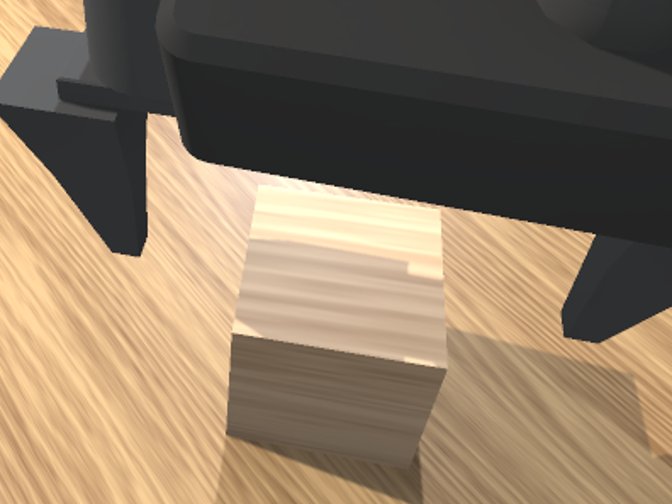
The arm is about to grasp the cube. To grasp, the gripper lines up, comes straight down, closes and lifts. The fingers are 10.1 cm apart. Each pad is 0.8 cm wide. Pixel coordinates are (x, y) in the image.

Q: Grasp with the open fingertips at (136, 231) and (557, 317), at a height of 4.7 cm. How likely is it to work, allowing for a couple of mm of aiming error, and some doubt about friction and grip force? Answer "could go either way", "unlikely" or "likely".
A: could go either way
